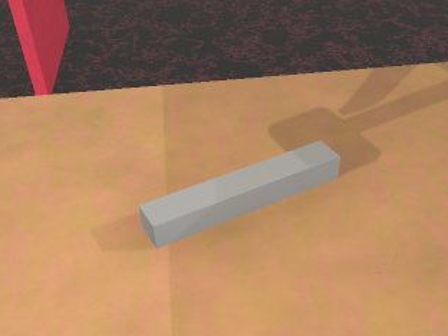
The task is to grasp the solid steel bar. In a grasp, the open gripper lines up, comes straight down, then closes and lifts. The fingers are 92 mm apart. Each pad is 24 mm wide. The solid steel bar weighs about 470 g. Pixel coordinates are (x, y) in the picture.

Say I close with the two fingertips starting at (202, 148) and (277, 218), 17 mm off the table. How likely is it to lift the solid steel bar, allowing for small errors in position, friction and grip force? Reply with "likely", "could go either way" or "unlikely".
could go either way
